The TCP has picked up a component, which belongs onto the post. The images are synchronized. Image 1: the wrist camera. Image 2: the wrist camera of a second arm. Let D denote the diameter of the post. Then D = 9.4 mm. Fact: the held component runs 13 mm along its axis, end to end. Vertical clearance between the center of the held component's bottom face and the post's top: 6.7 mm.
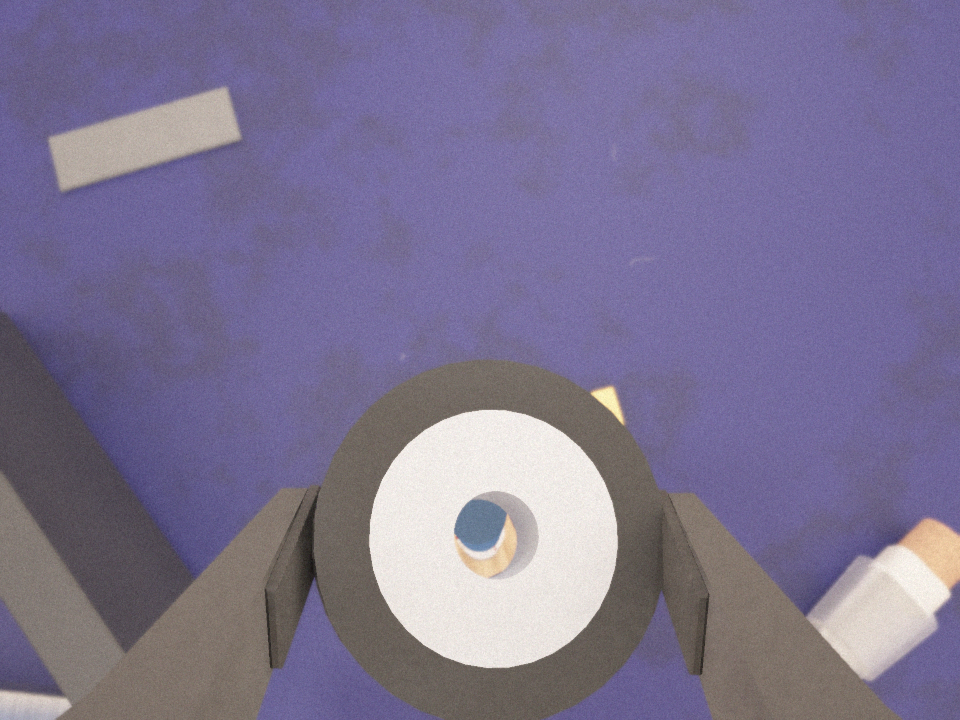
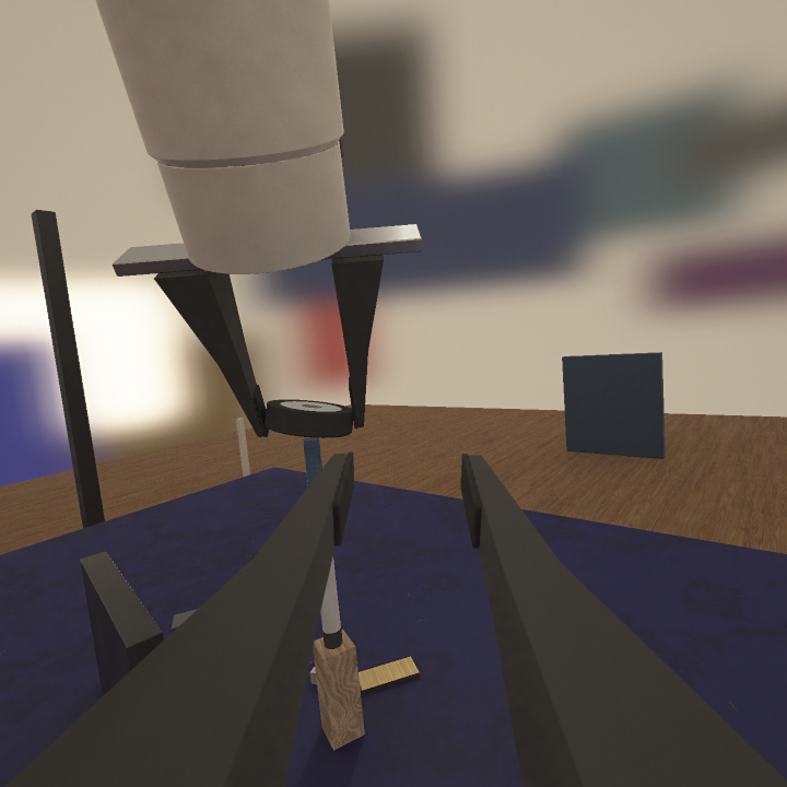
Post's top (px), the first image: (476, 513)
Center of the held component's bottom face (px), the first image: (477, 539)
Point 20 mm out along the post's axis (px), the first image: (475, 504)
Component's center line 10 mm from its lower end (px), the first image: (492, 535)
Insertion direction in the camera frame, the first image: [0.01, 0.22, 0.98]
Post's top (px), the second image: (311, 438)
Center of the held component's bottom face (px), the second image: (309, 428)
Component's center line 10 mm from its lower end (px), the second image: (310, 411)
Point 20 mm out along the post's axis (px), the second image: (307, 404)
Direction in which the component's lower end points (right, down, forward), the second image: [-0.12, 0.99, 0.09]
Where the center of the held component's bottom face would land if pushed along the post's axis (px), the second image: (310, 440)
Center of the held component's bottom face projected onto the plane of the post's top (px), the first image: (478, 540)
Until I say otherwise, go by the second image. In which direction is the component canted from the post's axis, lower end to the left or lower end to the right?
Left
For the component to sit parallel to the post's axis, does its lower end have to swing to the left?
No
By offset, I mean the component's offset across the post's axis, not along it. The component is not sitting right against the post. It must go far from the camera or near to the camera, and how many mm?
Far from the camera, by 4.1 mm.
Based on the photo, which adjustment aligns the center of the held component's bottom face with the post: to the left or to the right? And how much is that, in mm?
Right, 0.4 mm
